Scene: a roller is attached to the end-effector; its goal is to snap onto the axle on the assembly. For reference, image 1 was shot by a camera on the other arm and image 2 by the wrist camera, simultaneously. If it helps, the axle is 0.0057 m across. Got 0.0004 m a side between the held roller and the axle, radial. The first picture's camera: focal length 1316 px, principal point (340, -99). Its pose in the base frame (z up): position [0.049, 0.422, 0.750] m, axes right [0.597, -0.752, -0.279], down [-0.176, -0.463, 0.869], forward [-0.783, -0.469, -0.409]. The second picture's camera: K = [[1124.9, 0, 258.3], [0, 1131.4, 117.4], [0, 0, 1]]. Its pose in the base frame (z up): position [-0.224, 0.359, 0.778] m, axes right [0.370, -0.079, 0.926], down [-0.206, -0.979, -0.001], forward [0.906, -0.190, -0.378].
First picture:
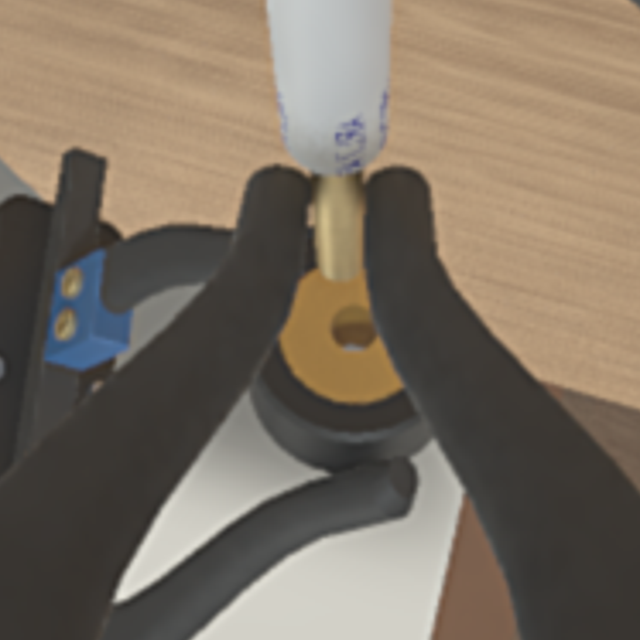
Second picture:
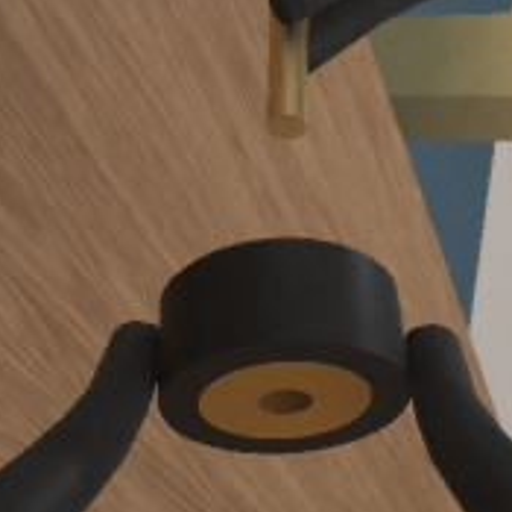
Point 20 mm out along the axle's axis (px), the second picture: (284, 253)

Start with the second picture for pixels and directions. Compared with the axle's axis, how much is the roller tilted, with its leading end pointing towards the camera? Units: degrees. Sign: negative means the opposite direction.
-3

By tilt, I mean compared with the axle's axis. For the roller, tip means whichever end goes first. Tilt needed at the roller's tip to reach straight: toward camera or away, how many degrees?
Toward, 3°
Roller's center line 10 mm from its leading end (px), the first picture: (352, 357)

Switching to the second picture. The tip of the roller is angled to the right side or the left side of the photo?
It is angled to the left side.

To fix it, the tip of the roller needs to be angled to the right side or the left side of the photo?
It needs to be angled to the right side.
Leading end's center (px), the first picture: (354, 327)
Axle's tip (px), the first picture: (340, 258)

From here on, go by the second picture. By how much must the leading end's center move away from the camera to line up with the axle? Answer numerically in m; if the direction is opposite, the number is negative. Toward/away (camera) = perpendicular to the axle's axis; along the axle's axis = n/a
-0.0015
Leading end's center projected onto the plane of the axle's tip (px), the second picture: (282, 133)
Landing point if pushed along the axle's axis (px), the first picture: (352, 253)
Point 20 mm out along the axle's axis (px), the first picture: (343, 317)
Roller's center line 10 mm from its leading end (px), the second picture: (283, 372)
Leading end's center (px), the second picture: (278, 299)
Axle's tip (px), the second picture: (286, 127)
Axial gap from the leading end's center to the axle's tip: 0.0259 m
